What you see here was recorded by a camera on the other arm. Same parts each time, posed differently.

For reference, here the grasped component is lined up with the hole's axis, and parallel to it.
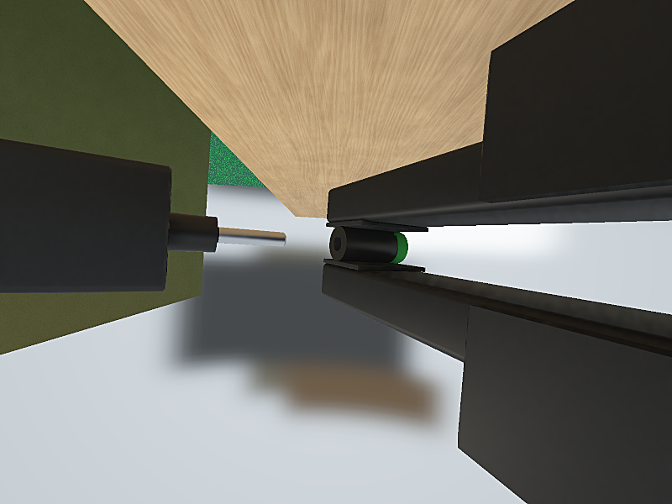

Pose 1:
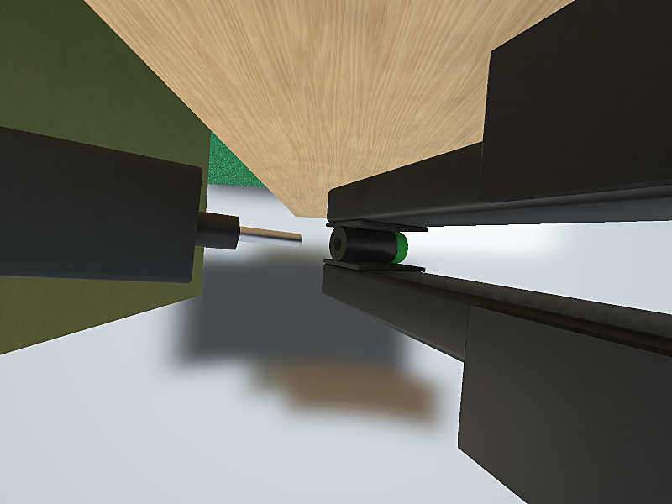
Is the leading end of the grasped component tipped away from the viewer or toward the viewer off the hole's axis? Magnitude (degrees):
Toward, 1 degree
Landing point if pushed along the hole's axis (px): (335, 243)

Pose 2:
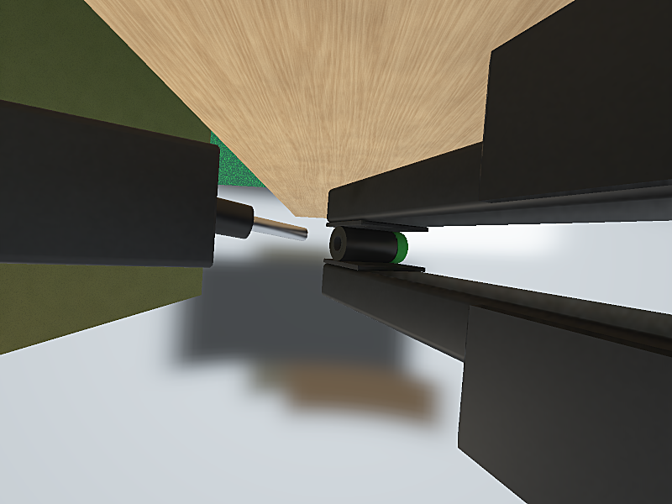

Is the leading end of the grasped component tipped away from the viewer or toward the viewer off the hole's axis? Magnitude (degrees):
Away, 8 degrees
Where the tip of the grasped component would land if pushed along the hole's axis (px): (333, 237)

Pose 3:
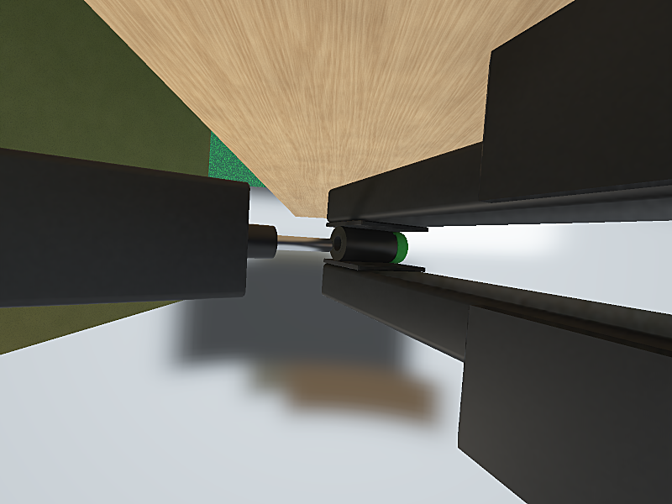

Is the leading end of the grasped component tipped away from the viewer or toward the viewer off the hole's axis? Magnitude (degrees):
Away, 2 degrees
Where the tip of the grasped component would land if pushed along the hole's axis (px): (339, 246)

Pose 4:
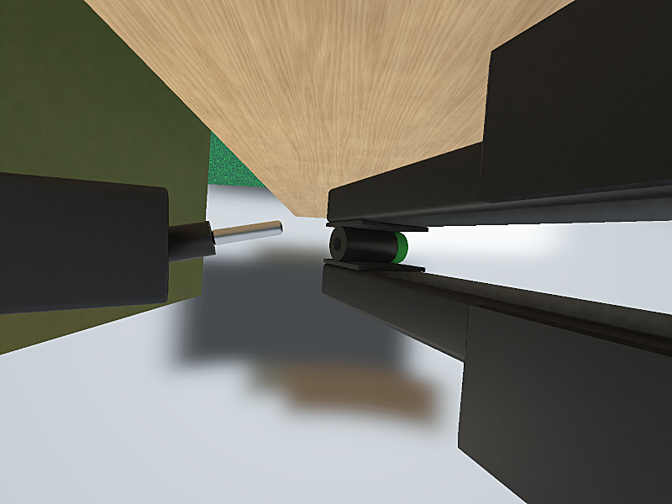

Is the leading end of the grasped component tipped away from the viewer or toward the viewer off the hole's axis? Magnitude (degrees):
Toward, 9 degrees
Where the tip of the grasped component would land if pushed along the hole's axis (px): (338, 232)

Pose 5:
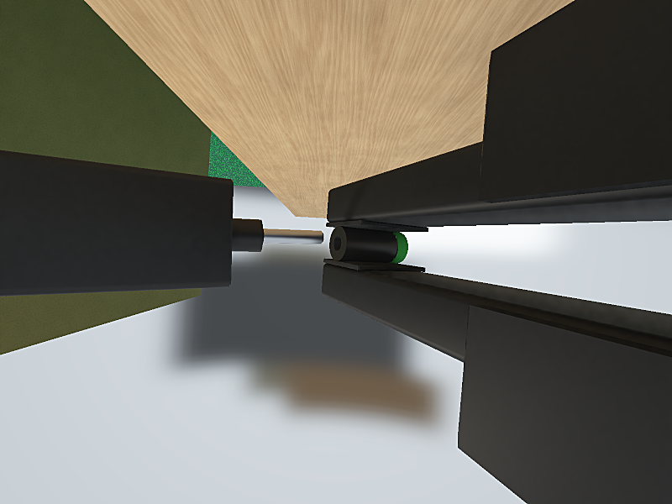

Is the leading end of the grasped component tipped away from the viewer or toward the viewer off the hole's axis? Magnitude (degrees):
Toward, 6 degrees
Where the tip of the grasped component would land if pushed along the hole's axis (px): (337, 238)

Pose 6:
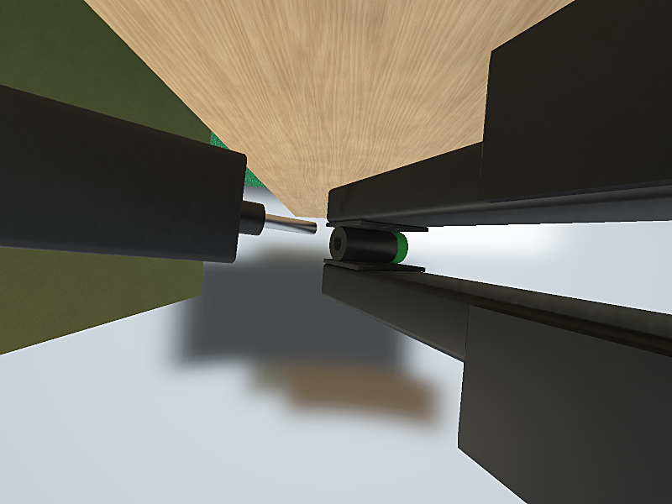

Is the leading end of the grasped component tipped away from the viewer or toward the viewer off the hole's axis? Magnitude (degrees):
Away, 6 degrees
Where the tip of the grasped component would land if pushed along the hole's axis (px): (331, 230)

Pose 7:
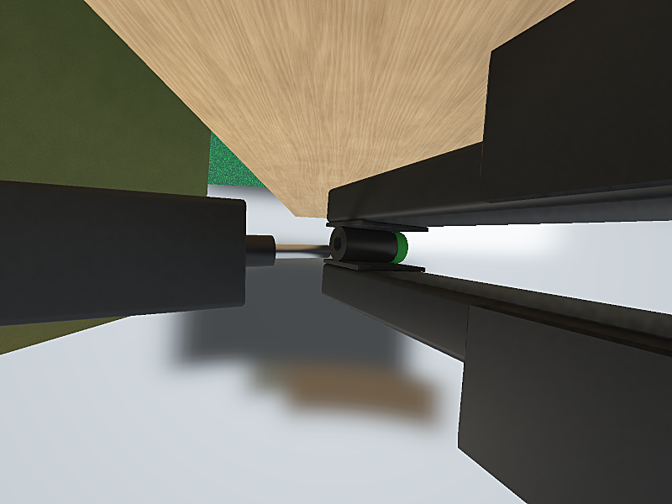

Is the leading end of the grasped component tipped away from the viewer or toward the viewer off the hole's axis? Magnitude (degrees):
Toward, 1 degree
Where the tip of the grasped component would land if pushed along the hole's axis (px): (334, 251)
